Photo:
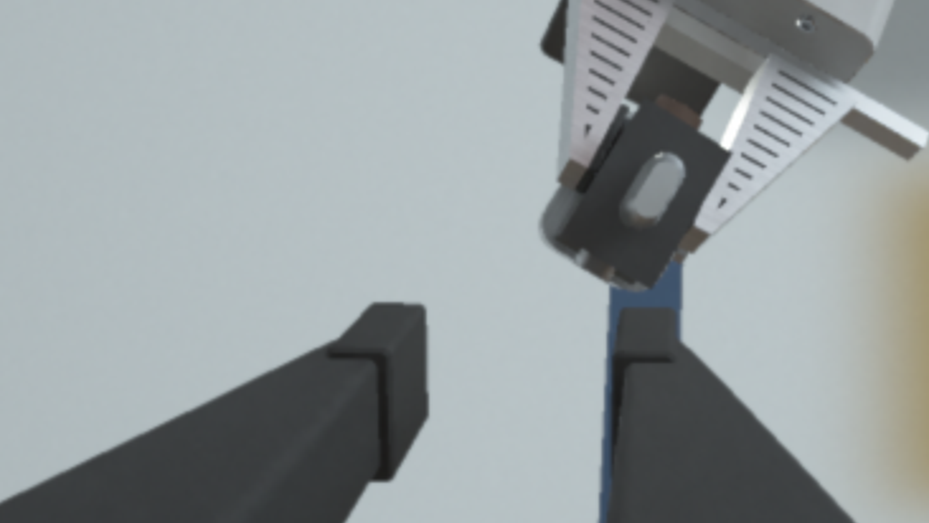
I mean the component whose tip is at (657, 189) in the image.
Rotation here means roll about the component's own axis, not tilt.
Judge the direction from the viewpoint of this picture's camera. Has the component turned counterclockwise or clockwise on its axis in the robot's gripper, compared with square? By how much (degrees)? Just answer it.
3 deg clockwise
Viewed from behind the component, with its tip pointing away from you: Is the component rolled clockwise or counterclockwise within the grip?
Counterclockwise
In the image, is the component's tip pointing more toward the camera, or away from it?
Toward
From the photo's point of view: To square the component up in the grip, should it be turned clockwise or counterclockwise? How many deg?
3 deg counterclockwise
